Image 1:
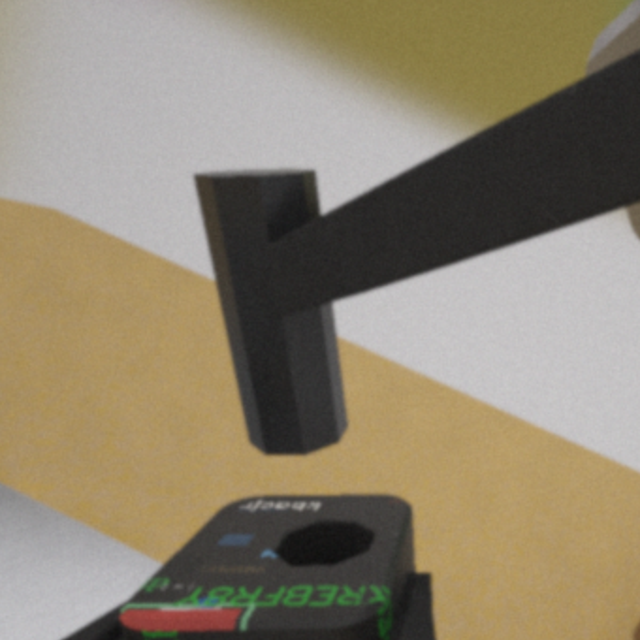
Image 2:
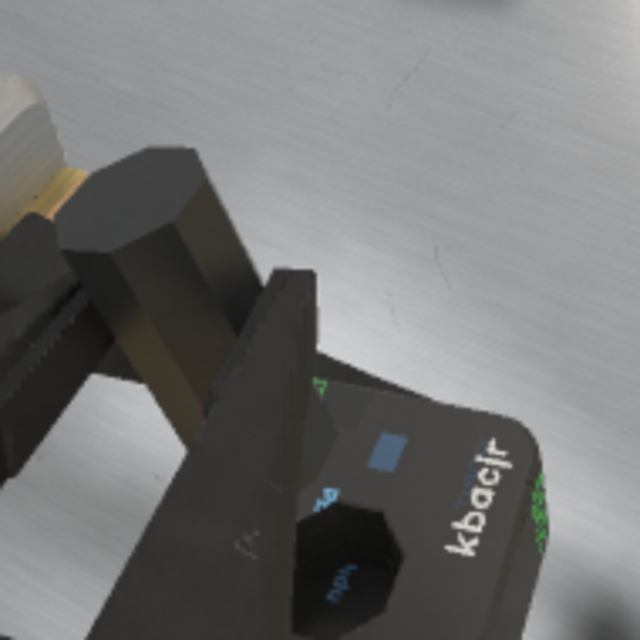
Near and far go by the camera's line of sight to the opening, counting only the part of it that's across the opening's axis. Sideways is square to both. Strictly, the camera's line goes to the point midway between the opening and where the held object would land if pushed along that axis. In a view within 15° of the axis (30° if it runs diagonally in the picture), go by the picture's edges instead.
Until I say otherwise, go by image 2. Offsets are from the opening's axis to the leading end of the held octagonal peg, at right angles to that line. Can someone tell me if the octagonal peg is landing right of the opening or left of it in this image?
It's landing left of it.

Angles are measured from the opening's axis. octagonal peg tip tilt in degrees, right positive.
6.9

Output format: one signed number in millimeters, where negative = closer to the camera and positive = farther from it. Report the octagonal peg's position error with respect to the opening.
3.6

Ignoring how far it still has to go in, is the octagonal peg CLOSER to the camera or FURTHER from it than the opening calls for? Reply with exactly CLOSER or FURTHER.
FURTHER

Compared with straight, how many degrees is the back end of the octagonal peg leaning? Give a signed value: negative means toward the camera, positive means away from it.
+6.4°

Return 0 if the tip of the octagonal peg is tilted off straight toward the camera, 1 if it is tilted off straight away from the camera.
0
